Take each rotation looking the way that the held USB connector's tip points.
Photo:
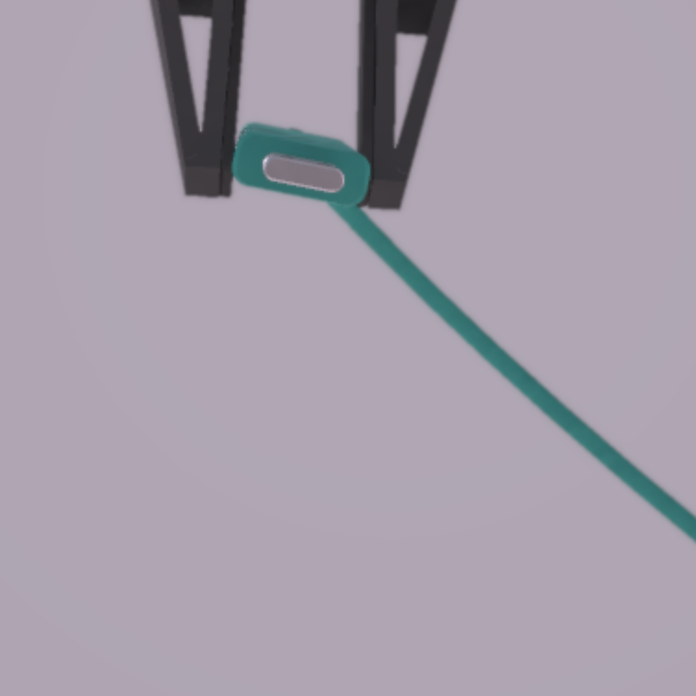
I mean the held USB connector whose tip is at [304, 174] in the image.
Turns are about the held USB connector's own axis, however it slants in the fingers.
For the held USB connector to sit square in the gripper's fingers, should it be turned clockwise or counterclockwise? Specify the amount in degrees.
7.3° clockwise

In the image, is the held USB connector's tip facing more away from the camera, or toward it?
Toward
